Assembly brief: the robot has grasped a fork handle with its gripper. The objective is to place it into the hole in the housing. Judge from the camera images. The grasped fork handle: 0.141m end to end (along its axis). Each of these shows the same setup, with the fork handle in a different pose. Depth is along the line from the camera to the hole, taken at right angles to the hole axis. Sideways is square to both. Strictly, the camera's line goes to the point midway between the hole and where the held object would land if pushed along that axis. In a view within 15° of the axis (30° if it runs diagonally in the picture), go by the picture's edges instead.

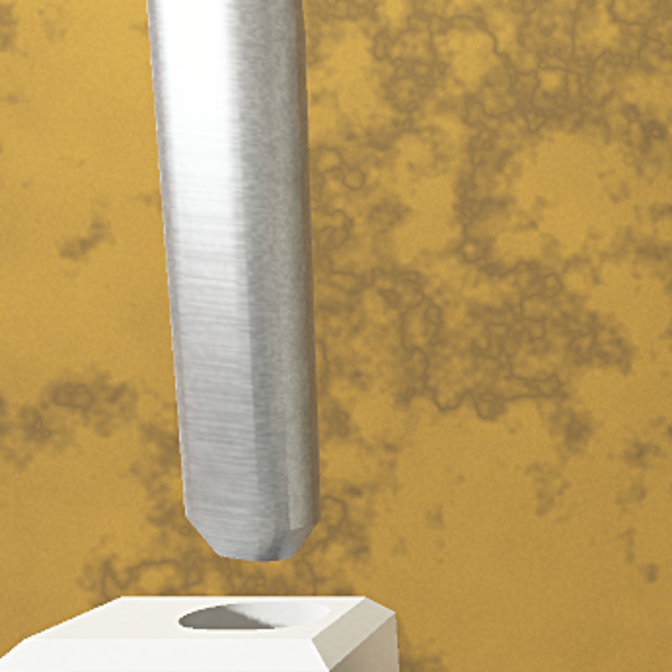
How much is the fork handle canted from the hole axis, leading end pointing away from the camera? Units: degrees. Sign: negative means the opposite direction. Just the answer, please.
6.4
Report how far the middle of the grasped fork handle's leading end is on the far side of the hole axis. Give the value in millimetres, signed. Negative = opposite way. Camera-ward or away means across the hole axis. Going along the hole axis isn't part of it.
2
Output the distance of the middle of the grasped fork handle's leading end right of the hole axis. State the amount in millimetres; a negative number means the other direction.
1
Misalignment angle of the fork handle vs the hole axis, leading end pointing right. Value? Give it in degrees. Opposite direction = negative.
-2.0
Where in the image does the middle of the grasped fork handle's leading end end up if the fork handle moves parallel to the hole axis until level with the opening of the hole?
(261, 610)

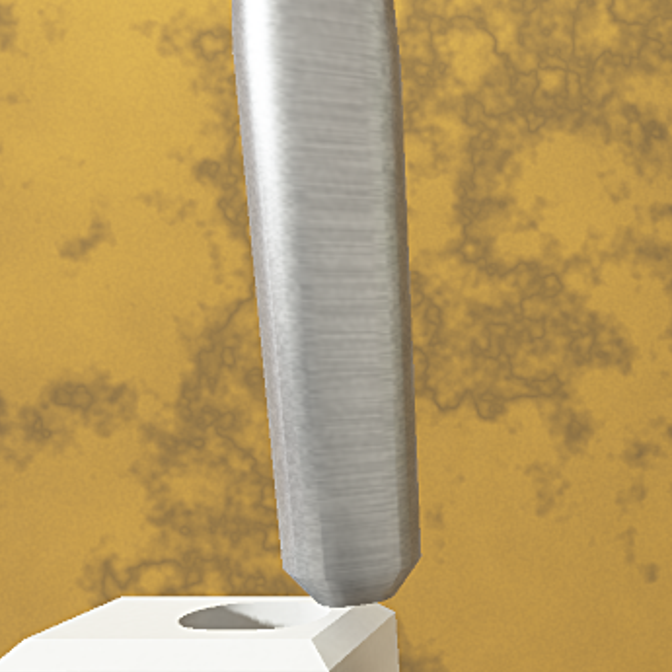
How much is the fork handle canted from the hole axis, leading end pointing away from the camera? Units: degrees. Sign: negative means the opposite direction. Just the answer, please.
9.5
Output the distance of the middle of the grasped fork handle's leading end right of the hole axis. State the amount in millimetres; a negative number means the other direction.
10
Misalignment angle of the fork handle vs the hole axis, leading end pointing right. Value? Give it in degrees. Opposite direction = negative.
0.2
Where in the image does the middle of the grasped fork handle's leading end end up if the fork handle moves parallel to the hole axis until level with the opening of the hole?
(357, 614)

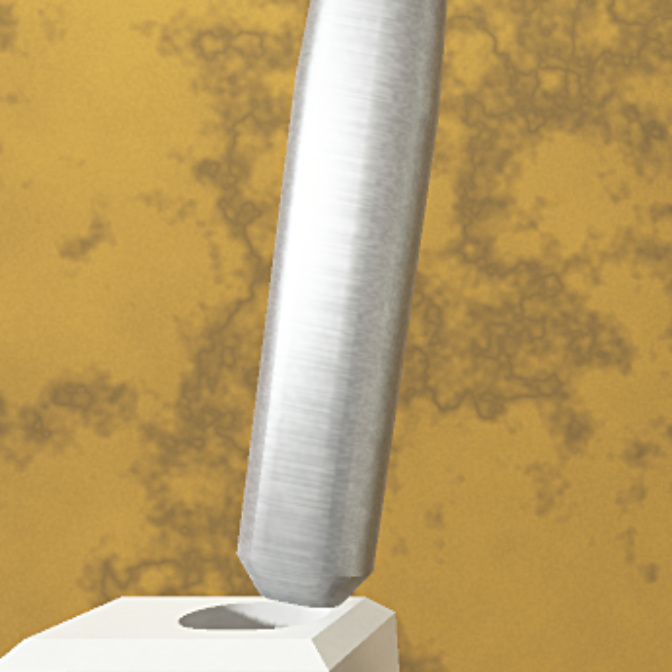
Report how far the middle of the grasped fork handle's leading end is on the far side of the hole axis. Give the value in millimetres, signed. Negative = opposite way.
-2
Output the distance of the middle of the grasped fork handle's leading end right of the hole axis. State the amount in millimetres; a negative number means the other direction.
5
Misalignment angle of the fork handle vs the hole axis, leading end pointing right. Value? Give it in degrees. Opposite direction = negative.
-11.2
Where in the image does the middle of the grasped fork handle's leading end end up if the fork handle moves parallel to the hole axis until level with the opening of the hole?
(302, 615)

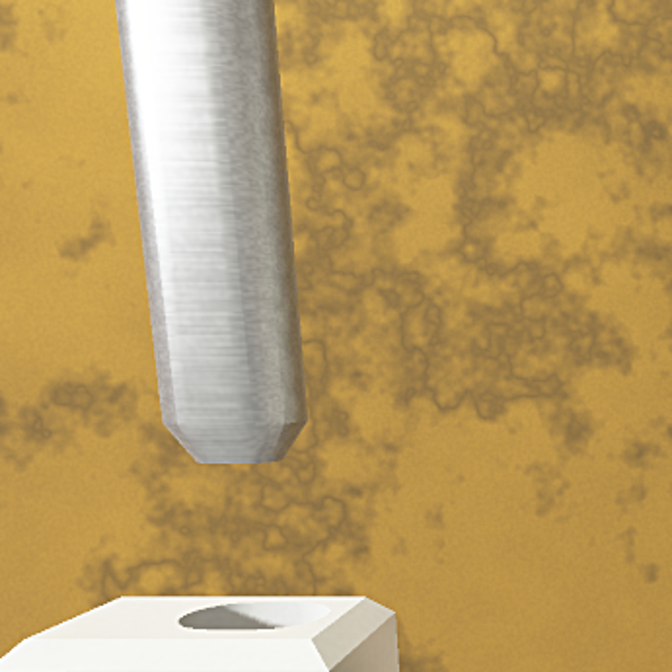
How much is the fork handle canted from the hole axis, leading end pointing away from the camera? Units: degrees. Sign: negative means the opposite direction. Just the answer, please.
0.0
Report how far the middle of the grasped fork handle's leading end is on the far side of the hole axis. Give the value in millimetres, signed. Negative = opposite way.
0
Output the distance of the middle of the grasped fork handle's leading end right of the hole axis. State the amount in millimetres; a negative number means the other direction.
0
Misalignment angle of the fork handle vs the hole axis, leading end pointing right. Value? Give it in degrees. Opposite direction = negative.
0.0
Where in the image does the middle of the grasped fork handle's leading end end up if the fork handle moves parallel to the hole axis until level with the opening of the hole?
(255, 615)
